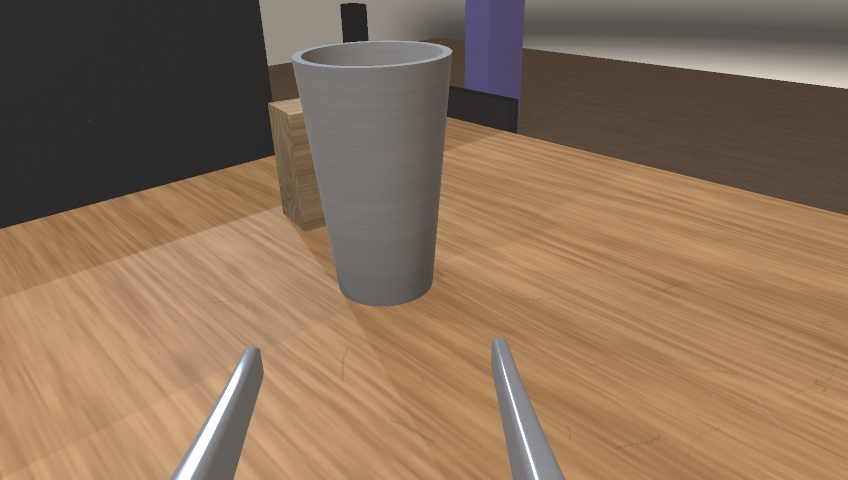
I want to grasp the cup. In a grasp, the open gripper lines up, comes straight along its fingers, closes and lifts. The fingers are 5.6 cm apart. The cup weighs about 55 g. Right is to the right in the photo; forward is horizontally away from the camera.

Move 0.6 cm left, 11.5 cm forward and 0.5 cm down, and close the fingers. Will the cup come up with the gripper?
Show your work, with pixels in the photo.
Open fingertips: (315, 198) and (448, 194)
Their height above the table: 4.5 cm
Way in: clear.
The fingers overlap it by 1.9 cm from their tips.
Width at the pads: 4.8 cm
Once gripped, the pads press on it about 20° from head-on.
Weight: about 55 g
Center of mass: (380, 179)
The pads can hold that.
Answer: Yes

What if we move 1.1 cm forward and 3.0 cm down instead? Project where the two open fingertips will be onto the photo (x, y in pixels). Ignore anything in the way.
(286, 420) and (484, 413)

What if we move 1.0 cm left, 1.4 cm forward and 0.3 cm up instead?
(236, 318) and (449, 310)

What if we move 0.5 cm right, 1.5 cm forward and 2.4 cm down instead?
(304, 393) and (501, 386)
